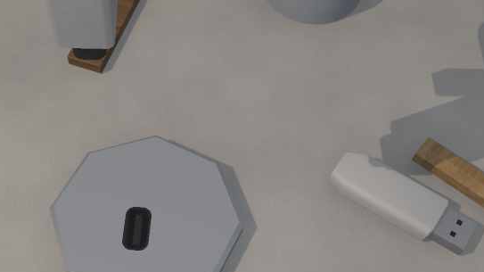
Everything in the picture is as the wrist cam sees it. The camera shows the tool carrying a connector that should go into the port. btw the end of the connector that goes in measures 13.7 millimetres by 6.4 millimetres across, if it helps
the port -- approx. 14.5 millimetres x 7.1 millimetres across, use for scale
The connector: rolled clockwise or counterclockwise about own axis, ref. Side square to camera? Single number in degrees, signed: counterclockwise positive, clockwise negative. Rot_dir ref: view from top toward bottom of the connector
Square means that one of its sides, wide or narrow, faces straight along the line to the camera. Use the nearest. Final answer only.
-10
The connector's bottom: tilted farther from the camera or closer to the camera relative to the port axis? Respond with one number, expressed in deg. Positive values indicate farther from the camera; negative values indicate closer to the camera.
0
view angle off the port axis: 27°
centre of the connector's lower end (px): (91, 33)
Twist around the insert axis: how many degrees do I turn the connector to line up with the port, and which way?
4°, clockwise
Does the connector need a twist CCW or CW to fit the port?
It needs a 4° twist CW.
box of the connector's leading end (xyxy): [73, 6, 109, 60]
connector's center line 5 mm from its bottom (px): (88, 13)
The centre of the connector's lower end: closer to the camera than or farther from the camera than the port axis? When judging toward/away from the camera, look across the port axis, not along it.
closer
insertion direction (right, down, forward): [-0.02, 0.40, 0.91]
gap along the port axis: 88 mm
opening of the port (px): (136, 228)
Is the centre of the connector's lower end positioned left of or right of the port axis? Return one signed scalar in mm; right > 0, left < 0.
-5
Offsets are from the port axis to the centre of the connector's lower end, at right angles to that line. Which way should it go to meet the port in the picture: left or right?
Right
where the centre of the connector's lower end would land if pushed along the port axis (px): (122, 232)
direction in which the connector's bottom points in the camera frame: [-0.02, 0.40, 0.91]
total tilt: 0°
